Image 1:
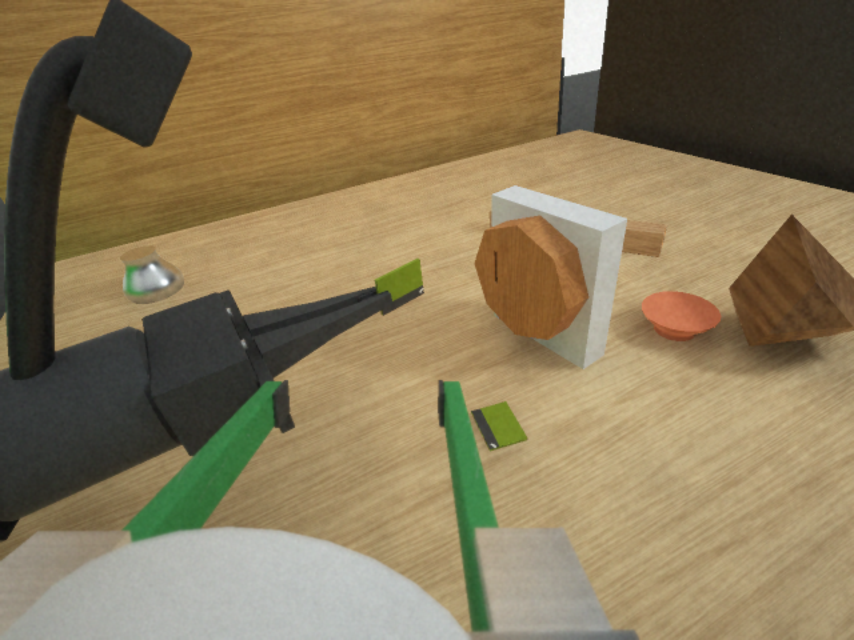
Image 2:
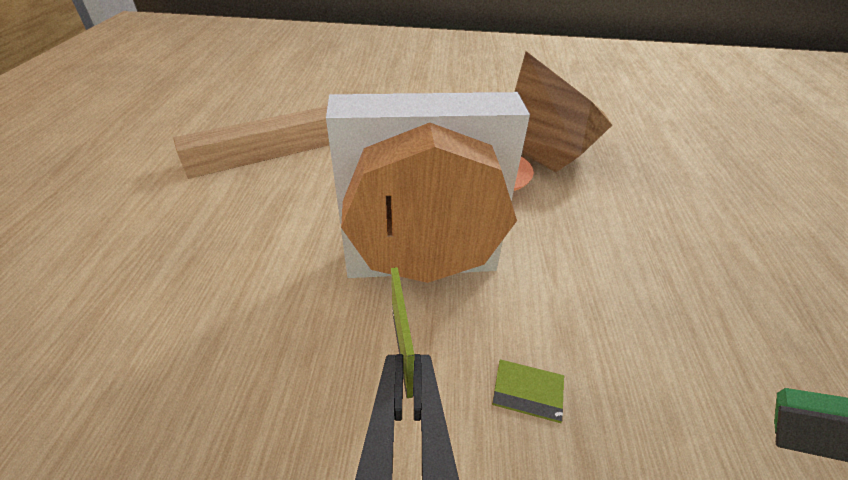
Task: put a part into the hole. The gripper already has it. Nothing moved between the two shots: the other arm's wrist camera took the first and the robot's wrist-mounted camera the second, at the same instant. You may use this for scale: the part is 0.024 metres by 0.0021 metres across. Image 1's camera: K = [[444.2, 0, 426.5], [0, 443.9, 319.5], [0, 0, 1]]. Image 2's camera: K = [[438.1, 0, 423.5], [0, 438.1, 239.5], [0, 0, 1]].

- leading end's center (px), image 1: (421, 276)
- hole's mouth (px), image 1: (495, 267)
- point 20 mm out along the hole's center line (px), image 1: (473, 278)
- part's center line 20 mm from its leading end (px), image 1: (395, 289)
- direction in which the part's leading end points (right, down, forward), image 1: [0.75, -0.45, 0.49]
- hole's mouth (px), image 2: (389, 217)
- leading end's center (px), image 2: (394, 291)
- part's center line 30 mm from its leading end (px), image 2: (409, 371)
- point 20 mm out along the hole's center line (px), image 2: (390, 247)
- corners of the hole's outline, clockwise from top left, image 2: (385, 196), (391, 196), (392, 236), (387, 236)
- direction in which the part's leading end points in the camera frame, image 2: [-0.18, -0.68, 0.71]
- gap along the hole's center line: 60.9 mm
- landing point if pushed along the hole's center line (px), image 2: (388, 184)
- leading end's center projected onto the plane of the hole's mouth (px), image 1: (495, 242)
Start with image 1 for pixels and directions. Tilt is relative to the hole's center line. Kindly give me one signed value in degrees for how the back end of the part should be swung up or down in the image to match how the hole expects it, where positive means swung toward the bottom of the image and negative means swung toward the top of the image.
-3°
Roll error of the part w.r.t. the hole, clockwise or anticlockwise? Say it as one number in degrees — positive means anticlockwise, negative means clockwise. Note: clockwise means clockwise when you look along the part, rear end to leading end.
0
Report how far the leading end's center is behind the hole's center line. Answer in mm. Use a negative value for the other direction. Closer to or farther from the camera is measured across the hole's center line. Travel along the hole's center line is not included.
-11.1
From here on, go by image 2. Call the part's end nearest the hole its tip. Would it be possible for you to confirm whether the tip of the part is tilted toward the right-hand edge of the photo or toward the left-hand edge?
It is tilted toward the left-hand edge.
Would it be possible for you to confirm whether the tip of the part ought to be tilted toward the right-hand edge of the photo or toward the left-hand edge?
It ought to be tilted toward the right-hand edge.
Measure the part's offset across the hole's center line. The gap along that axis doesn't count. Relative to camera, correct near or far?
Far
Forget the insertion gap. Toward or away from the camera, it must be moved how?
Away from the camera
